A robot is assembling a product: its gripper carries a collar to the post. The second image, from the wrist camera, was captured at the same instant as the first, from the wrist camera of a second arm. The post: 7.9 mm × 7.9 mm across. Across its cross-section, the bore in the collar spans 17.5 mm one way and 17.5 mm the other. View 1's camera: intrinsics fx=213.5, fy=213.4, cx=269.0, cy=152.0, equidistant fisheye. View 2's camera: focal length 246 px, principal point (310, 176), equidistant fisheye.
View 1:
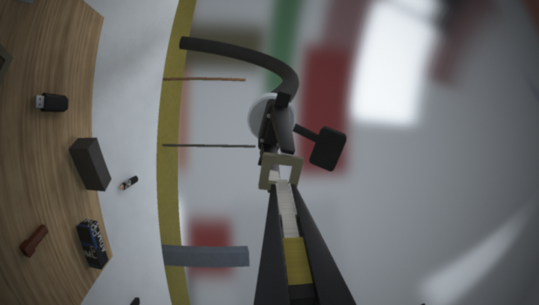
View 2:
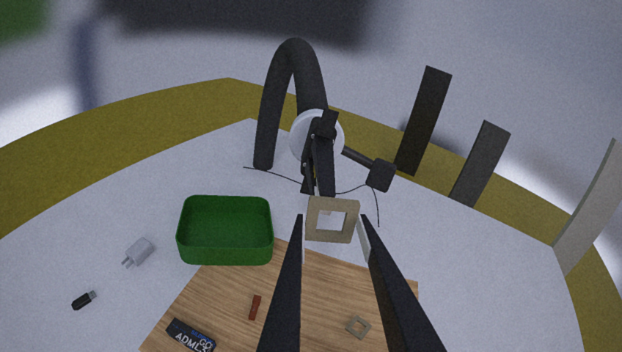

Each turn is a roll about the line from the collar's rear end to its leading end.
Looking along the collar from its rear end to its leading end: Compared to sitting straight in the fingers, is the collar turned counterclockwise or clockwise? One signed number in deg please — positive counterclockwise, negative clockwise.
-6
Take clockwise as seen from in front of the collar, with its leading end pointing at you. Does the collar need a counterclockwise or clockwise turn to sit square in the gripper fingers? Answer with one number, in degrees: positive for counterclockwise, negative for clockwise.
-6
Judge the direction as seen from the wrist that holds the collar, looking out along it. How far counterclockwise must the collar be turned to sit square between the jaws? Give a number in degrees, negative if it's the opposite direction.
6
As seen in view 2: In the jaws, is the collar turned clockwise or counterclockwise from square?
clockwise
